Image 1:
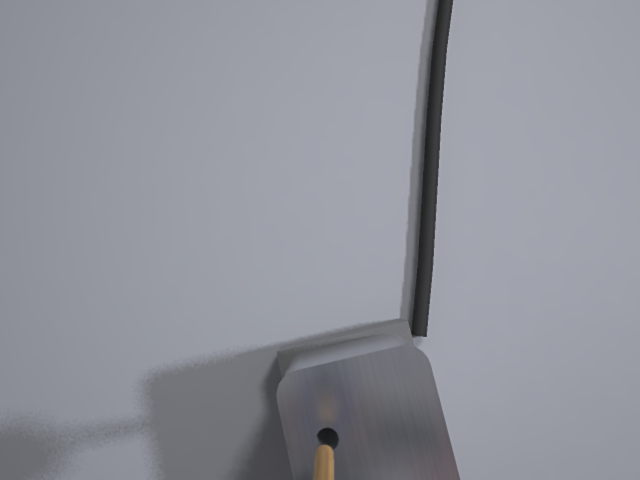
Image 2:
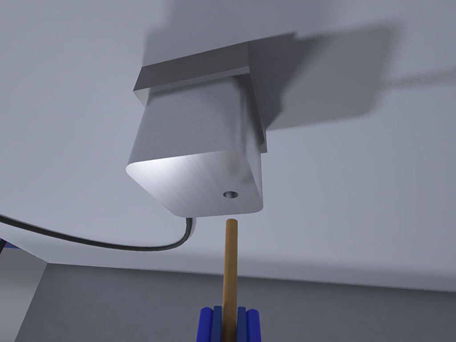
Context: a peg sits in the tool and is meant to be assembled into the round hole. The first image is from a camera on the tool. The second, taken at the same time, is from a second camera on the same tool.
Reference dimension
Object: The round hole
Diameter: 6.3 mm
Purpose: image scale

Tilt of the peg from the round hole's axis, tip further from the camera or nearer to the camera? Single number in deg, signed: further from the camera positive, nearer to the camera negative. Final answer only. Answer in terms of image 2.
0

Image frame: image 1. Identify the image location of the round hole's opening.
[327, 439]

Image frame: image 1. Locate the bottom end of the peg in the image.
[324, 453]

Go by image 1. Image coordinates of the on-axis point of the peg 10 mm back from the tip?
[323, 469]

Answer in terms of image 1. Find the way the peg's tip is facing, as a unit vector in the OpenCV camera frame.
[0.02, 0.12, 0.99]

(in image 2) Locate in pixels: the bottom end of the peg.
[231, 220]

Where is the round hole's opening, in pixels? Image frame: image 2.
[230, 194]

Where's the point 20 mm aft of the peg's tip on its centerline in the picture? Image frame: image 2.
[230, 276]

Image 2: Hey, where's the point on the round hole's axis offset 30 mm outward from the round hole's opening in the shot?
[228, 273]

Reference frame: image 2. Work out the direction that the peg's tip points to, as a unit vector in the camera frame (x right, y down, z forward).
[0.03, -0.84, 0.54]

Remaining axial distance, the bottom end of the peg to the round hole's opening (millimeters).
10.9 mm

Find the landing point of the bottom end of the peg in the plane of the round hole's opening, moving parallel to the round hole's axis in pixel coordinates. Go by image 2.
[232, 195]

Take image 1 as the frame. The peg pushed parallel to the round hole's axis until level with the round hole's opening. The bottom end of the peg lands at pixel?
[324, 439]
